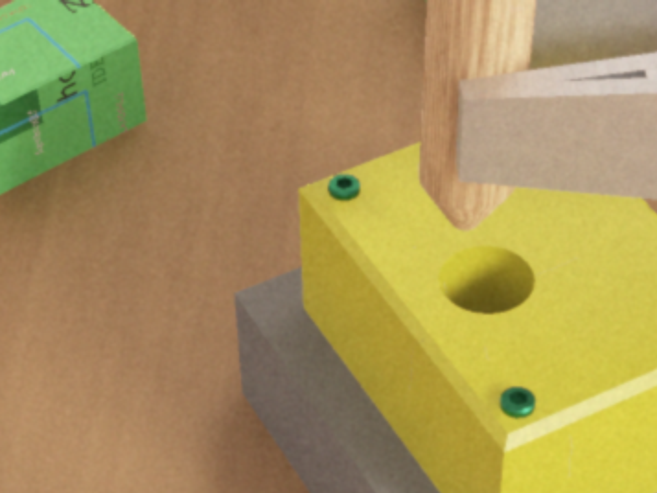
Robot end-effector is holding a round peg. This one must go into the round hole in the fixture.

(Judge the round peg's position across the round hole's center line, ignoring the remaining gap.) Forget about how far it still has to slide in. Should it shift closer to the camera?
Yes

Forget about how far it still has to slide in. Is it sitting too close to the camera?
No

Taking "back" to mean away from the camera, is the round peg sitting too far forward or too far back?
too far back

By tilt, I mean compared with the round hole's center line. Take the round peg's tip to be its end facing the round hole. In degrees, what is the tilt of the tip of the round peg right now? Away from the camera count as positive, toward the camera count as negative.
-3°

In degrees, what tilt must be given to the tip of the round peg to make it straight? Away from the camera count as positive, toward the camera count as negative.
+3°

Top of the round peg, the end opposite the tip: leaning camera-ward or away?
Away

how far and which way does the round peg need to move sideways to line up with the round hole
4 mm right

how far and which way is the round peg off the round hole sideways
4 mm left

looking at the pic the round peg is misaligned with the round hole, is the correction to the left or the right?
to the right
